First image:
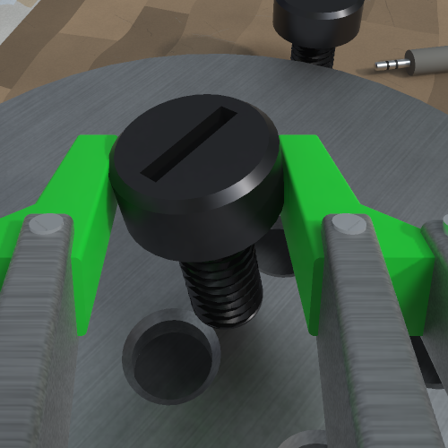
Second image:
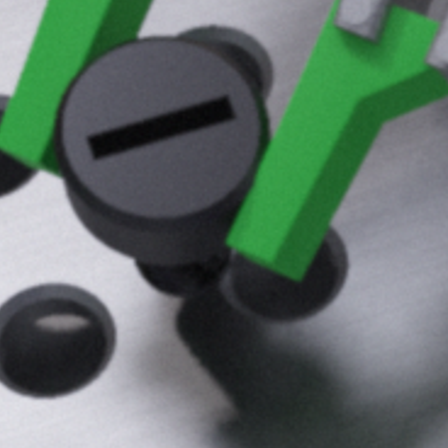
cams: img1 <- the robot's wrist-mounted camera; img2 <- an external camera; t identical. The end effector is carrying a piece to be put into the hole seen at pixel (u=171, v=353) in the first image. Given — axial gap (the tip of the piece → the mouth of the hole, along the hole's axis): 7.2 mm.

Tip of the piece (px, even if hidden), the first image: (227, 298)
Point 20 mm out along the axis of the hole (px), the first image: (164, 305)
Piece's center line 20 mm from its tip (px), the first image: (213, 237)
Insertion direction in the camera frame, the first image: [0.04, 0.75, 0.67]
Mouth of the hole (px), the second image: (282, 265)
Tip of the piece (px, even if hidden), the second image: (182, 253)
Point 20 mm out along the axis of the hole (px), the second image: (269, 199)
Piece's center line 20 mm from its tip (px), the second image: (173, 201)
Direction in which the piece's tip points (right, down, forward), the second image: [-0.08, 0.26, 0.96]
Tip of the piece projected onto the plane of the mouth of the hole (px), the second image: (189, 276)
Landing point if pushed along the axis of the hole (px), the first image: (227, 315)
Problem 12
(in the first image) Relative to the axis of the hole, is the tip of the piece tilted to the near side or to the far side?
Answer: Near side
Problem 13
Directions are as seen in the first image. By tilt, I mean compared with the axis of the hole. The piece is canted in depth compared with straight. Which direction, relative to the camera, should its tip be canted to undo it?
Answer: Away from the camera
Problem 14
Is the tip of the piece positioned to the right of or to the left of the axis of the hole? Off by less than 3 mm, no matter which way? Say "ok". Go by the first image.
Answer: Right
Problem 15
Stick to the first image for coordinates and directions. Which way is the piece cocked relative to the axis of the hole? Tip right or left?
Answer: Right
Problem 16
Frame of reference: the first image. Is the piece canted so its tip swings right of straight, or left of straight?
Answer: Right
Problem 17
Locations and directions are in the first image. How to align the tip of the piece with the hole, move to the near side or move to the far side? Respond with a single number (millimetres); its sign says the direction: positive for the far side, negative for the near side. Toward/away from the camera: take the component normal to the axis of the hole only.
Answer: -8
